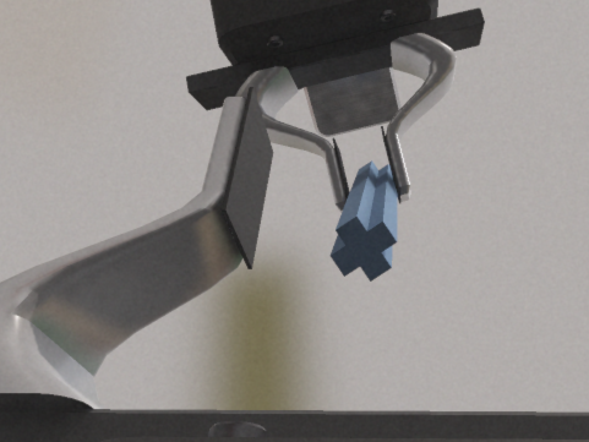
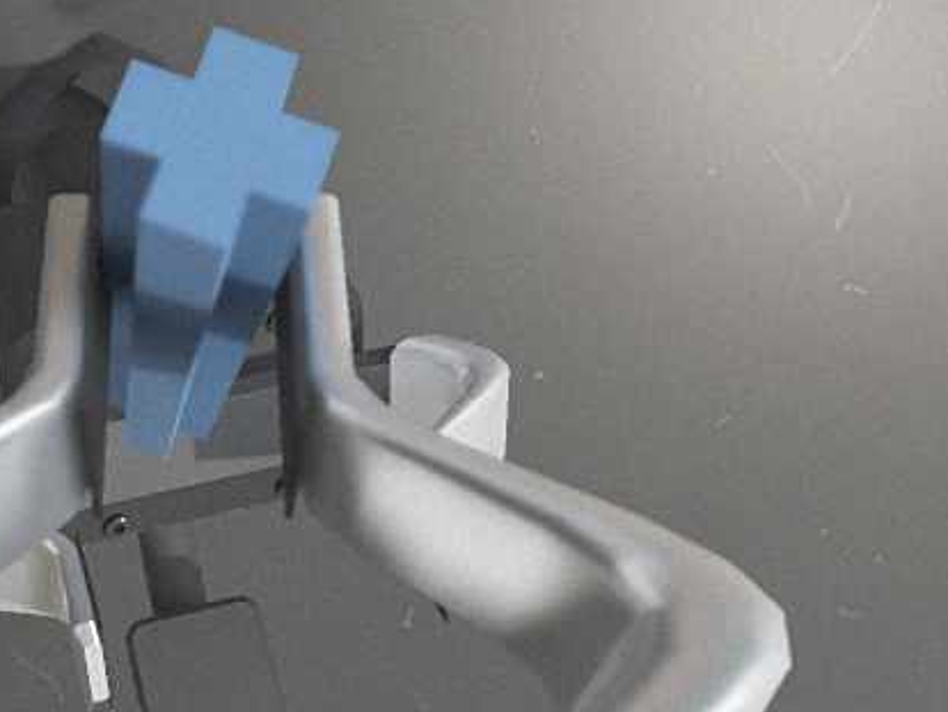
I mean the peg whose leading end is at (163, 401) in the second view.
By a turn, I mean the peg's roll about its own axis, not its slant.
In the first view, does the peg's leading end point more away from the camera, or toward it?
Toward
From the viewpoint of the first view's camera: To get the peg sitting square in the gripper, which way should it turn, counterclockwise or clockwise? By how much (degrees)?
20° clockwise
